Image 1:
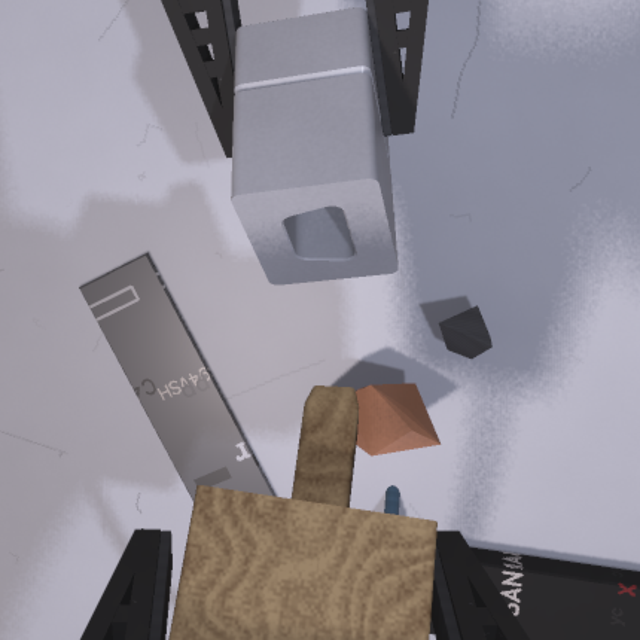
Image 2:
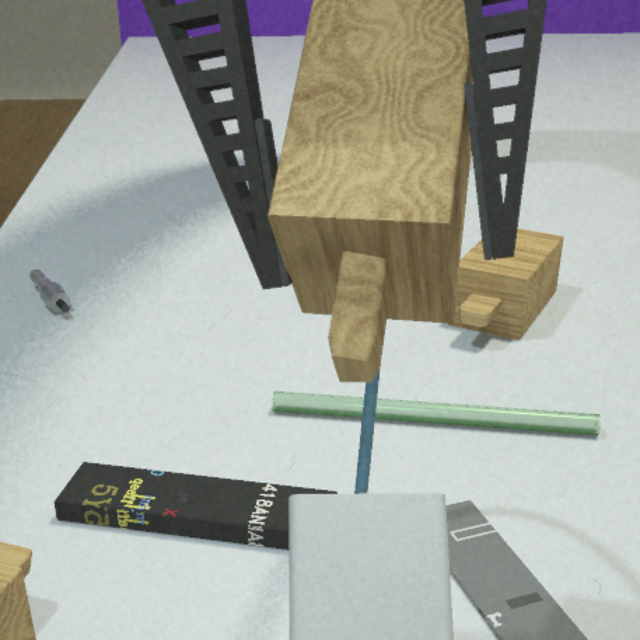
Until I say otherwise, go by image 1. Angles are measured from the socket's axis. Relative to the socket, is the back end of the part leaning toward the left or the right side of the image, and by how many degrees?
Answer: Toward the left side, 9 degrees
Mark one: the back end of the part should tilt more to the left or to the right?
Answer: right
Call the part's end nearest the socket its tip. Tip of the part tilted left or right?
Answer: Right
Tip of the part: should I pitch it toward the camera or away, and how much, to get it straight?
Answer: Away, 4°
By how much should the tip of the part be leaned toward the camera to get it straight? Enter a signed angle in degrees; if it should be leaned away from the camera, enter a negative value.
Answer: -4°
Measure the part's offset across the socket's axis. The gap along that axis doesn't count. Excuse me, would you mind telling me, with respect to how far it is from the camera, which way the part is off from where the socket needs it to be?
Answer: Too far from the camera
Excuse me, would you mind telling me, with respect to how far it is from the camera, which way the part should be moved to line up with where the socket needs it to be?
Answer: Nearer the camera
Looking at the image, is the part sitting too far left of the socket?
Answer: No
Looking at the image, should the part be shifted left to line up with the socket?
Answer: Yes
